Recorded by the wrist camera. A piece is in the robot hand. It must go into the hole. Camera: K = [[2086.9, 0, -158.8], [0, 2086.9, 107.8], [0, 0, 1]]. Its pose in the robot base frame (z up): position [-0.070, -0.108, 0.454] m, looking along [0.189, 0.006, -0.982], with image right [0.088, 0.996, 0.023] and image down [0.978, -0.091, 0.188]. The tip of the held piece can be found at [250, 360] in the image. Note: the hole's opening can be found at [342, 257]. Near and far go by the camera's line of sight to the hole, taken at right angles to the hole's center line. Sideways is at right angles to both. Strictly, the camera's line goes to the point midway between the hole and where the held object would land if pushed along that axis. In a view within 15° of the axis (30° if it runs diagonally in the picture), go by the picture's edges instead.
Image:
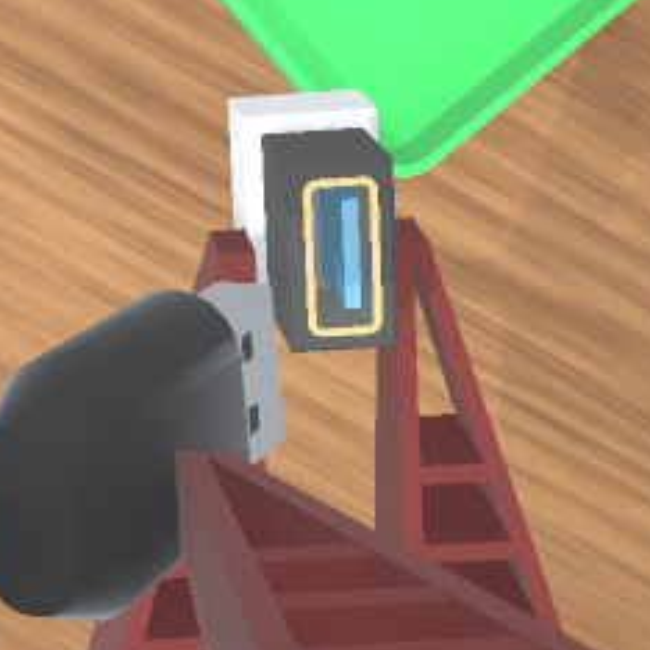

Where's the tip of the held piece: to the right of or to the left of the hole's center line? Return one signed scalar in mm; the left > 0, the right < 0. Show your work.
Leading end at [250, 360], hole at [342, 257]
Gap along the axis ≈ 22.7 mm
Pushed straight in, it lands at [211, 278]
Its miss has a component of 123.5 px to the left
Scale that way ≈ 11.91 px/mm
Offset = 123.5 / 11.91 = 10.4 mm
Final answer: 10.4

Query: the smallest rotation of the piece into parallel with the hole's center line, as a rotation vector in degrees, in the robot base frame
[-30, 2, 0]

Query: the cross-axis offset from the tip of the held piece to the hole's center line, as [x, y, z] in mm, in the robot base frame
[-1.0, 11.1, 0.7]

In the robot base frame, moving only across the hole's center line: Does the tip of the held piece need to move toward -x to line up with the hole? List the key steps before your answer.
Move to the right ≈ 10.4 mm, along [-0.45, 0.89, 0.06]
Move away from the viewer ≈ 4.1 mm, along [0.89, 0.45, 0.03]
x: 10.4 × -0.45 + 4.1 × 0.89 = -1.0 mm
Final answer: Yes

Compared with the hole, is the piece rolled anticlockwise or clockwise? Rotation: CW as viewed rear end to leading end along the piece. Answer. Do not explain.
Anticlockwise

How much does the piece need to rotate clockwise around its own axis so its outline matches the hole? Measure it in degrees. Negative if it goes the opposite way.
3

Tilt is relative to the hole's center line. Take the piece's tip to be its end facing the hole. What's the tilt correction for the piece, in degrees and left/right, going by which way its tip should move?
25° left

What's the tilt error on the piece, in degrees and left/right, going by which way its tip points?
25° right

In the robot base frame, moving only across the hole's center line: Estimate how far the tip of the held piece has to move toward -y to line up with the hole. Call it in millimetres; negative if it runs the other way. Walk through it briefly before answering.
Move to the right ≈ 10.4 mm, along [-0.45, 0.89, 0.06]
Move away from the viewer ≈ 4.1 mm, along [0.89, 0.45, 0.03]
y: 10.4 × 0.89 + 4.1 × 0.45 = 11.1 mm
Final answer: -11.1

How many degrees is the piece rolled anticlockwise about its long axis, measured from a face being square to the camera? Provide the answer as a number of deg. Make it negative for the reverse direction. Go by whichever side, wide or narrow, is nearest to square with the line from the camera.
-35

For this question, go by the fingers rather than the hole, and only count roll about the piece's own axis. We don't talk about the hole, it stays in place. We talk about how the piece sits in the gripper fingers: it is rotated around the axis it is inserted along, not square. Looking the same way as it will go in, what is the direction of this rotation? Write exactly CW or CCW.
CCW

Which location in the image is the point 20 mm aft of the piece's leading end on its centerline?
[137, 441]

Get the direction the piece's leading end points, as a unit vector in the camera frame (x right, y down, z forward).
[0.54, -0.17, 0.83]

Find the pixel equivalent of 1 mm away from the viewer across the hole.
11.4

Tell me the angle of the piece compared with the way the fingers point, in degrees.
30

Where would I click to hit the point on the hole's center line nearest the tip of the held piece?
[401, 337]

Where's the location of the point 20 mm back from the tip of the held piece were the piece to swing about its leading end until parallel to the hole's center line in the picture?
[296, 455]
